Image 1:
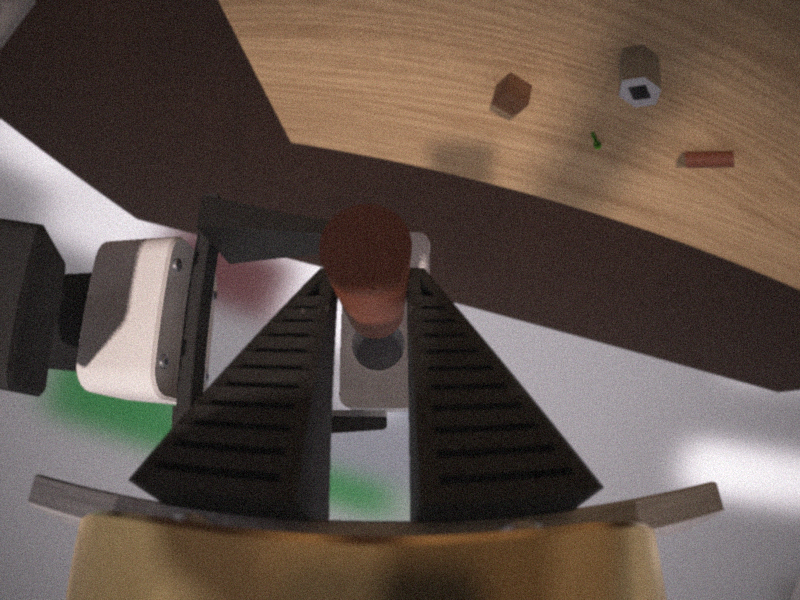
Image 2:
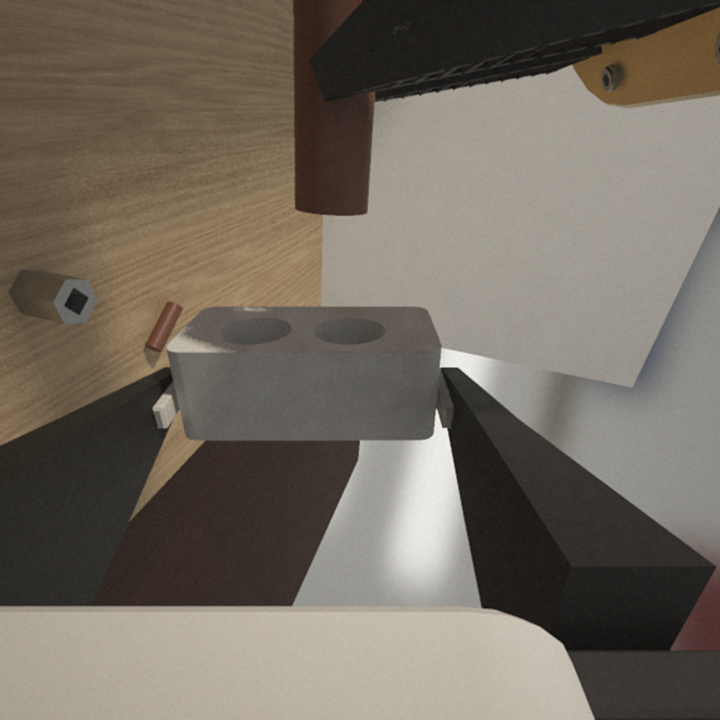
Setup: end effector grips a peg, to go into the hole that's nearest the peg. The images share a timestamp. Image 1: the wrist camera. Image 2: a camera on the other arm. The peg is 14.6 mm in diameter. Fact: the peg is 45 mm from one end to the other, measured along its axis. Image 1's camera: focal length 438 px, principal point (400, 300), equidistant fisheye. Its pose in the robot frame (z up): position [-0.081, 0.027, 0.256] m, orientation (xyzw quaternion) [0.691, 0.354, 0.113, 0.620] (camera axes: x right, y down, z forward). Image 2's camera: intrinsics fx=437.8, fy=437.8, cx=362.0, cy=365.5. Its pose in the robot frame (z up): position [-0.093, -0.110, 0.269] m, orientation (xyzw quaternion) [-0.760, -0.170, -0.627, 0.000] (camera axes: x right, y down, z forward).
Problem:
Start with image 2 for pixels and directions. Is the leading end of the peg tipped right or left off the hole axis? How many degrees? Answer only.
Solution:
left, 3.5 degrees
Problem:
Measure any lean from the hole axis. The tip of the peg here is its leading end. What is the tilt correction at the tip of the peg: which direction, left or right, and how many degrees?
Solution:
Right, 3.5°
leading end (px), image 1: (375, 310)
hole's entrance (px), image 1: (378, 344)
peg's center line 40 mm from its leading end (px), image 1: (366, 256)
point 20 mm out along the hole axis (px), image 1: (376, 328)
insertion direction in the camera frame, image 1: [-0.02, 0.31, 0.95]
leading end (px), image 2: (331, 210)
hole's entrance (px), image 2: (349, 330)
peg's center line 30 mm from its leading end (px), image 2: (336, 25)
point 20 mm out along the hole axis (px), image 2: (348, 240)
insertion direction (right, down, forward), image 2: [0.00, 0.89, 0.45]
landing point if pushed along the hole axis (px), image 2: (335, 330)
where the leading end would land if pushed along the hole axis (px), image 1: (378, 333)
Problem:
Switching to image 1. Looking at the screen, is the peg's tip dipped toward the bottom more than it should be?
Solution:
No
